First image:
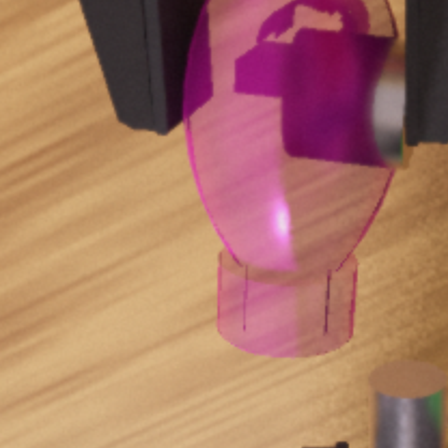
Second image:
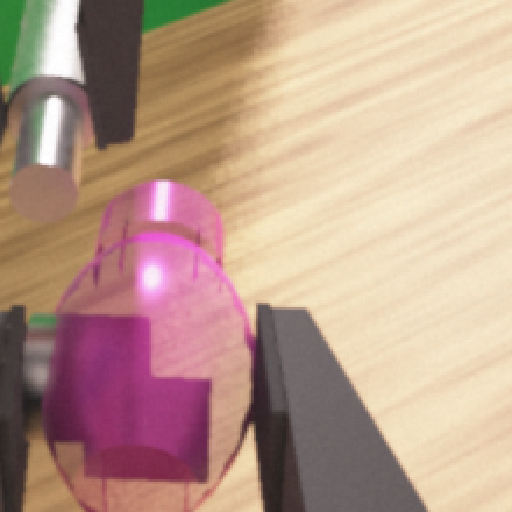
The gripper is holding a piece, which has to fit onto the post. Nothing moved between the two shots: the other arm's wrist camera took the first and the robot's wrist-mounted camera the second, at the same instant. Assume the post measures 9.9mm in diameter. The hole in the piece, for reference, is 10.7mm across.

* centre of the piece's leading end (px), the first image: (285, 328)
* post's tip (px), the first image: (407, 378)
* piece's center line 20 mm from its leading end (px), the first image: (292, 181)
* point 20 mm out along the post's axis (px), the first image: (408, 229)
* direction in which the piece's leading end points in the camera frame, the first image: [-0.08, 0.92, 0.39]
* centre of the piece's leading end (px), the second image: (161, 232)
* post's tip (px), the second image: (43, 193)
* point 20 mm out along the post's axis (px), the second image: (33, 273)
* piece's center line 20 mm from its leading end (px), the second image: (153, 322)
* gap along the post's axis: 4 mm
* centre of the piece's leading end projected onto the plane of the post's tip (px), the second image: (161, 219)
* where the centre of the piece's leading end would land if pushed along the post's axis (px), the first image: (286, 353)

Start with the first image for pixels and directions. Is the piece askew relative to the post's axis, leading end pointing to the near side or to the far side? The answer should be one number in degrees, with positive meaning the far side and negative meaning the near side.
-1

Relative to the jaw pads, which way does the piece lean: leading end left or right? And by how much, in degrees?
left, 4 deg

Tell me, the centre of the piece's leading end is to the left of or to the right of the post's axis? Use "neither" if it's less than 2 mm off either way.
left

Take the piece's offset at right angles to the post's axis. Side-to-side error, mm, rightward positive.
-15 mm

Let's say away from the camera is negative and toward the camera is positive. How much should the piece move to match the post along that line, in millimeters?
+8 mm

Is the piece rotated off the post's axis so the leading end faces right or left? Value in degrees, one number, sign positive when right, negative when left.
-5

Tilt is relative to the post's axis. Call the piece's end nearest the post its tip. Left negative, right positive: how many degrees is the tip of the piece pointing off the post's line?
-5°

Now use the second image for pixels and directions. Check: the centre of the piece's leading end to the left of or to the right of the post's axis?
right

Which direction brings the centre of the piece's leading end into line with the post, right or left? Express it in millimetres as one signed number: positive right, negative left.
-17
